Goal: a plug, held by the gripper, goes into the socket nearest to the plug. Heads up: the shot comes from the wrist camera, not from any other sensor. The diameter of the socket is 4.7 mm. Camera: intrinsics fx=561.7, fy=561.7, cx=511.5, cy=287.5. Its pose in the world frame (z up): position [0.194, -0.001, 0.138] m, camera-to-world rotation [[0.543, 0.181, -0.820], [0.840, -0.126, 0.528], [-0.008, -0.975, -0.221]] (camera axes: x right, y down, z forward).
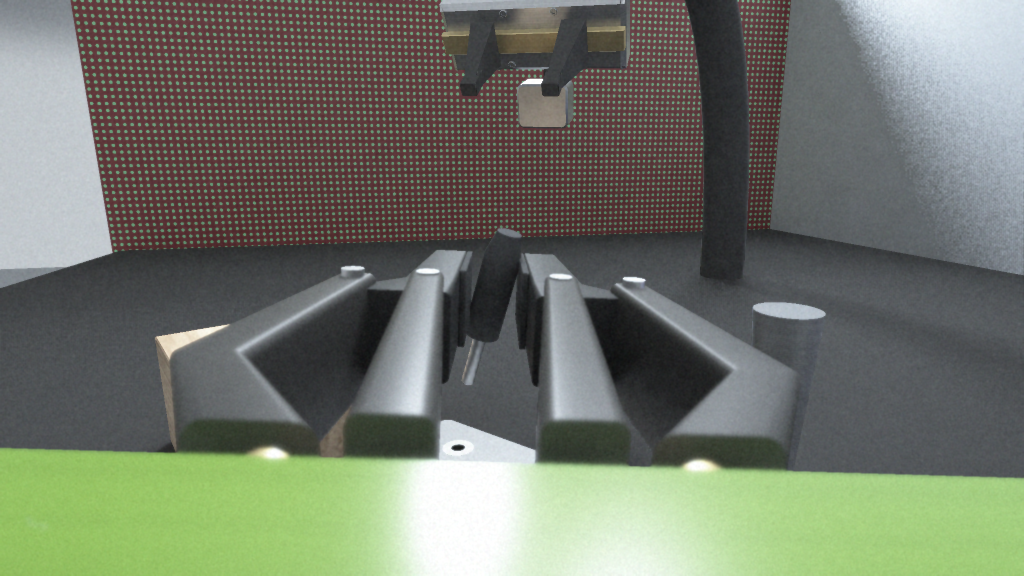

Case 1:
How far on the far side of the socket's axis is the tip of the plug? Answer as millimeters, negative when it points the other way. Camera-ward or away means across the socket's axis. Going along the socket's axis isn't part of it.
-5.3

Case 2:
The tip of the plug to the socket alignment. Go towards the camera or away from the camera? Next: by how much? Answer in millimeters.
5.3 mm away

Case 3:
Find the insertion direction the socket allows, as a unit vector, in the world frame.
[0.00, 0.00, -1.00]

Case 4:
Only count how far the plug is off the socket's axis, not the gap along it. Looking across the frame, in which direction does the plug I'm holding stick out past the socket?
To the right.

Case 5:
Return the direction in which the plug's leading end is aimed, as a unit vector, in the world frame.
[-0.27, -0.15, -0.95]

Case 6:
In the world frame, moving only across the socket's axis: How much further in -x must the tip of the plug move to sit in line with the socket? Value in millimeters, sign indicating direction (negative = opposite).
6.3

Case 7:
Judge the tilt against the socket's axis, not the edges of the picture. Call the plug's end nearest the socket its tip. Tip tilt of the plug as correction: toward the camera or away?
As correction, the tip should be tilted 10° toward the camera.

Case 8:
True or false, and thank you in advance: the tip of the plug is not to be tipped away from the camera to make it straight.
True

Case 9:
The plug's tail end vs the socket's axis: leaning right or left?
Right

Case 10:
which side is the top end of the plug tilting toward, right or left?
right
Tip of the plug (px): [467, 382]
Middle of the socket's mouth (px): [458, 447]
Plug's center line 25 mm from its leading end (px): [487, 312]
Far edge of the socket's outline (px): [458, 444]
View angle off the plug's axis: 59 deg
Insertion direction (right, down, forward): [0.01, 0.98, 0.22]
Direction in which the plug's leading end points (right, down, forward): [-0.26, 0.90, 0.36]
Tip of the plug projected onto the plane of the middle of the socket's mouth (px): [469, 455]
